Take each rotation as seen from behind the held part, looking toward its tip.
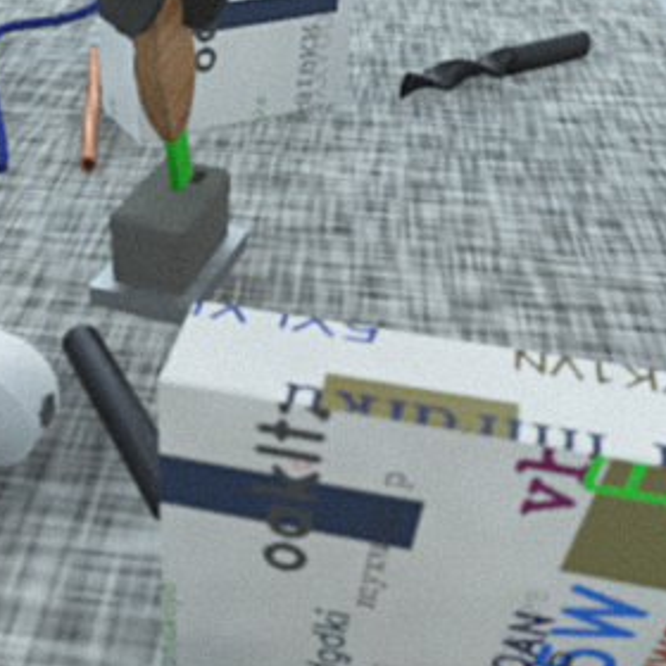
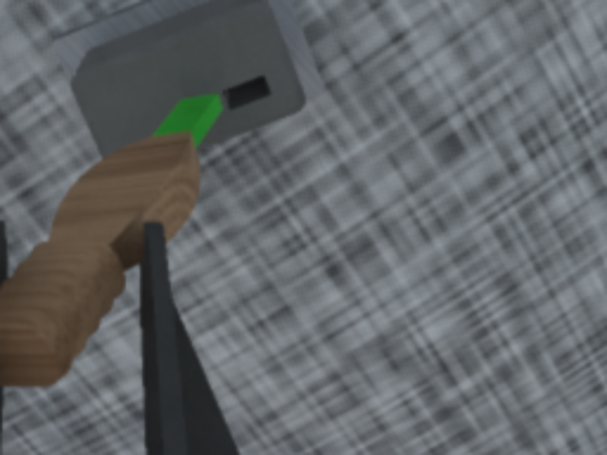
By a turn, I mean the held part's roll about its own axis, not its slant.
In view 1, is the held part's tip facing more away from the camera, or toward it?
Away

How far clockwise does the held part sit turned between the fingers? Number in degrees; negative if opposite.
-21

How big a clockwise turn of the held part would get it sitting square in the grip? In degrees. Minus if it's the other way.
+21
